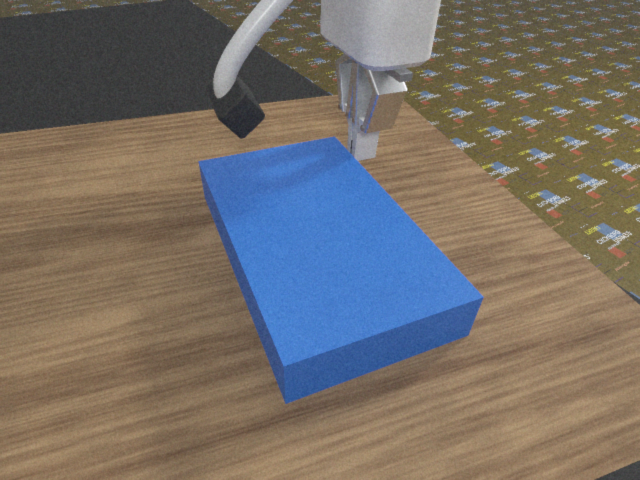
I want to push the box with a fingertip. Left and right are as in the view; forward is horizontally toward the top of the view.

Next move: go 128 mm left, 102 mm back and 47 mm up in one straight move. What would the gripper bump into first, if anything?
The box
